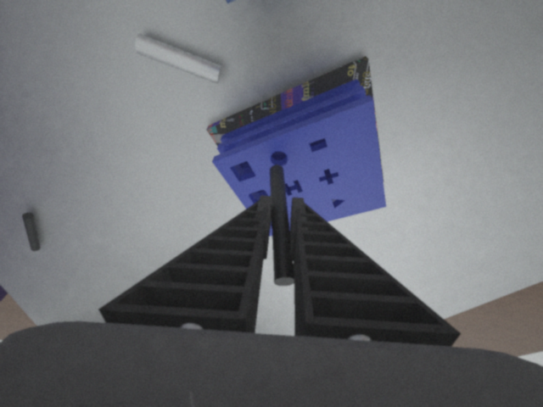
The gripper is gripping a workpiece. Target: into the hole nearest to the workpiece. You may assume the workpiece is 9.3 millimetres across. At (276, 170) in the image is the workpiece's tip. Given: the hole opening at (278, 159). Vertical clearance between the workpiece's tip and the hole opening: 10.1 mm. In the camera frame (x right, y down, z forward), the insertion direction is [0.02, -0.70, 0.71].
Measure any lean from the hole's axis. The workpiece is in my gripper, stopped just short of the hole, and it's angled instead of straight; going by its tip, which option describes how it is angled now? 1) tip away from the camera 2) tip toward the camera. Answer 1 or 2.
2
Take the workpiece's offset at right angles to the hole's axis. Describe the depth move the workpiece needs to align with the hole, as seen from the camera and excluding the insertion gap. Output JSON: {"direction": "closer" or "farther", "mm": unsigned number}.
{"direction": "closer", "mm": 2}
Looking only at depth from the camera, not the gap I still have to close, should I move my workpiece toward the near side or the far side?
Toward the near side.
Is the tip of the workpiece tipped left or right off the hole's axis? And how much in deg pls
left, 3°
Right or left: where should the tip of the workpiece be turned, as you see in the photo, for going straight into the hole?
right
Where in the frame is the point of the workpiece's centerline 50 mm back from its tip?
(281, 234)
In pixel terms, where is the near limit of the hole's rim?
(278, 151)
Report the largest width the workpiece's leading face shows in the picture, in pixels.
14 px
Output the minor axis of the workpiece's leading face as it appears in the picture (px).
11 px
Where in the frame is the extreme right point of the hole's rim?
(287, 159)
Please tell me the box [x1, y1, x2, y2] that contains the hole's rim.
[270, 151, 287, 166]
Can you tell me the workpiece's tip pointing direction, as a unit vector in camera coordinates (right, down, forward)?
[-0.04, -0.75, 0.66]
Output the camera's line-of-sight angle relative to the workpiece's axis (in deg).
40°
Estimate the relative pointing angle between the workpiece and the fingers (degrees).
19°
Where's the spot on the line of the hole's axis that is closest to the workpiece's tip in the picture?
(278, 168)
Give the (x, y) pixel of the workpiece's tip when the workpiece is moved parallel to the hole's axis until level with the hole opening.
(276, 161)
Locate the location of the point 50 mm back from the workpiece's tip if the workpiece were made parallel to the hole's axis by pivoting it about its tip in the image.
(275, 230)
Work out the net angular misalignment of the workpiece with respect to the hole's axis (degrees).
5°
